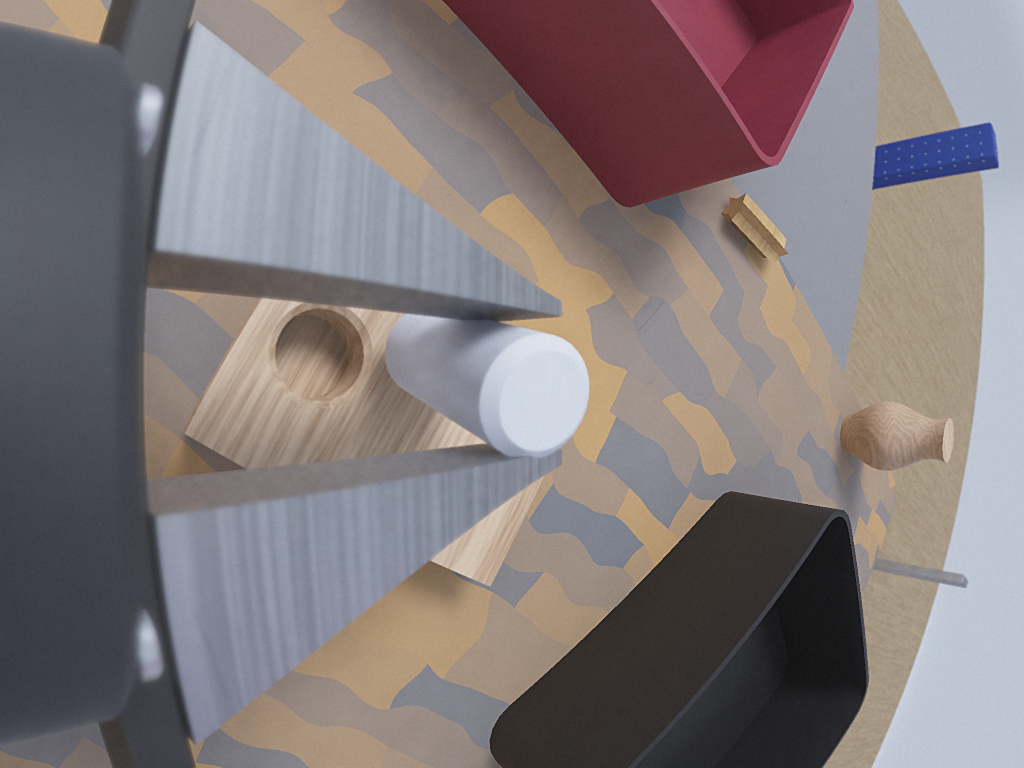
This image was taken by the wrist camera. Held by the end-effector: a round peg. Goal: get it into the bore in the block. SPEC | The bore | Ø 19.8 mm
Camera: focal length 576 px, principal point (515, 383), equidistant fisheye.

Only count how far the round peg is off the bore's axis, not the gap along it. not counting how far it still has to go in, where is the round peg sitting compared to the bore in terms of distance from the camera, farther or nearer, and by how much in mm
farther, 20.2 mm
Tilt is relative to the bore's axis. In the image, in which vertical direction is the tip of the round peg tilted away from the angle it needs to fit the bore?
Up
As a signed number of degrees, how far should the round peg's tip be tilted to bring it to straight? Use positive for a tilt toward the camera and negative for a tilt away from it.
+3°
